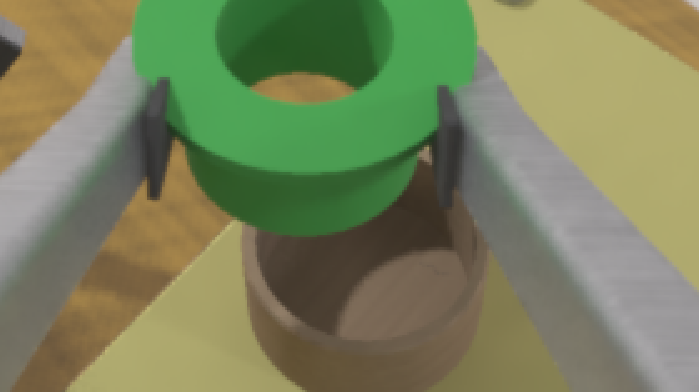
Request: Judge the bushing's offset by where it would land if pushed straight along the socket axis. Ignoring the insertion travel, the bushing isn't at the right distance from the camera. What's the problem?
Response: It's too far from the camera.

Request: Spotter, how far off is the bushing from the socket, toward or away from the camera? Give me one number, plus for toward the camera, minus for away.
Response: -1.3 mm

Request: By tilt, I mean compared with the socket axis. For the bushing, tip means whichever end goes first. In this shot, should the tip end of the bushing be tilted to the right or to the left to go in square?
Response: It should be tilted to the right.

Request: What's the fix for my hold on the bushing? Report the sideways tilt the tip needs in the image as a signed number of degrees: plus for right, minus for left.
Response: 2.2°

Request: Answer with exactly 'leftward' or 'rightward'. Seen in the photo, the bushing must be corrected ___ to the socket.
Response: rightward

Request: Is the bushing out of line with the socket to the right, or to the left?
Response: left

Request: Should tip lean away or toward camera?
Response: away

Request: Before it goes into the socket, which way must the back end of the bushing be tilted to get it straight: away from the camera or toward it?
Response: The back end must be tilted 5.3° toward the camera.
